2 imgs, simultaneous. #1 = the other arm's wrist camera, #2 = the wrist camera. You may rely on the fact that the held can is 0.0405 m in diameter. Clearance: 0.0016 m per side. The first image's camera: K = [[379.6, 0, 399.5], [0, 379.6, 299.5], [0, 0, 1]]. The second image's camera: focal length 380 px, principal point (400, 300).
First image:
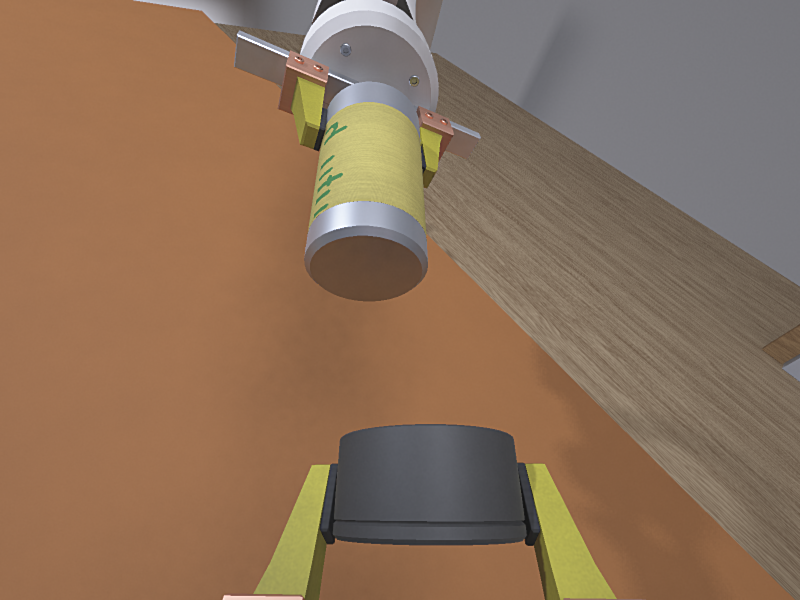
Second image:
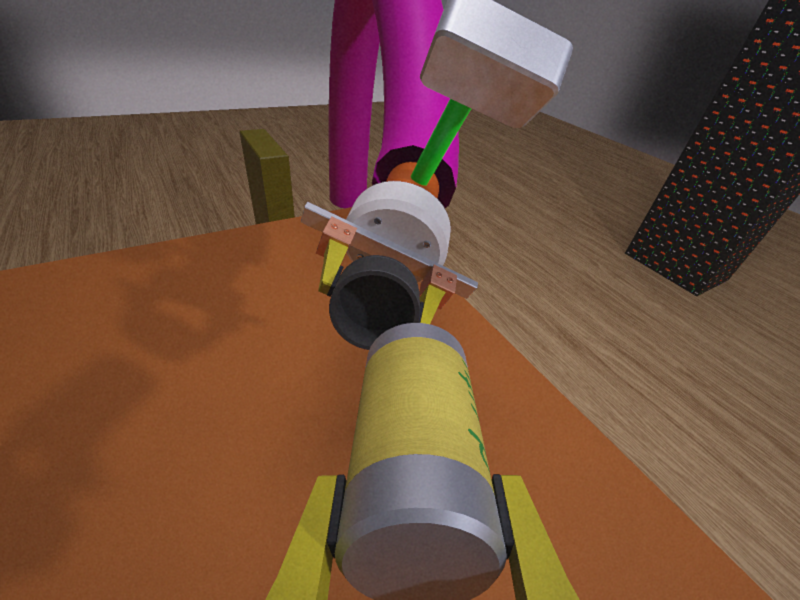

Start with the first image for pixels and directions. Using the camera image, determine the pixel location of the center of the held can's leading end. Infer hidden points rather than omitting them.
(366, 272)
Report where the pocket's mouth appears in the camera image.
(425, 440)
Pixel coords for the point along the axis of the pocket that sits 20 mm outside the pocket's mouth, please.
(423, 374)
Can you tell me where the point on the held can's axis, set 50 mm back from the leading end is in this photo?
(370, 169)
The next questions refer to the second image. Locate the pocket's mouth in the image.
(374, 312)
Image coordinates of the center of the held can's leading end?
(415, 361)
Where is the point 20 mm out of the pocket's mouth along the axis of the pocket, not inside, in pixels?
(370, 331)
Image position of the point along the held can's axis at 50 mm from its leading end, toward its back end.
(418, 465)
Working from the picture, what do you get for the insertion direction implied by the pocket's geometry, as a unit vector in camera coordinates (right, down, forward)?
[0.02, -0.44, 0.90]
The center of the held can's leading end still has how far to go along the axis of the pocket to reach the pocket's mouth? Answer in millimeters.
50.4 mm
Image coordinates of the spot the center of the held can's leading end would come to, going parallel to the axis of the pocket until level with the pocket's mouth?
(414, 306)
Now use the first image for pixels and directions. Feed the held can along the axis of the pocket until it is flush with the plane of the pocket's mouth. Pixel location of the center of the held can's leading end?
(357, 433)
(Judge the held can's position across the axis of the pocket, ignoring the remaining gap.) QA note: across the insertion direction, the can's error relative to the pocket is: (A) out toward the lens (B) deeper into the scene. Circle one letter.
A
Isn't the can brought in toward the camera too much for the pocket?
Yes
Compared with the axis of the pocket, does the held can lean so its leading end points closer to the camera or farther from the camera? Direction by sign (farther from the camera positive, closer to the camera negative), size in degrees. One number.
-2.3
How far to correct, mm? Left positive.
-18.8 mm
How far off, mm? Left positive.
18.8 mm
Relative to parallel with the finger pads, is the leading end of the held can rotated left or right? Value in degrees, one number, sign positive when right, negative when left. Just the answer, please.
0.0
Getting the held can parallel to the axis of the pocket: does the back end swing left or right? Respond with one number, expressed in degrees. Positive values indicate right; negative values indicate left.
+0.9
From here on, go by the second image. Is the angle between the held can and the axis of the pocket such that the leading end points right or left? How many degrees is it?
left, 0.2°
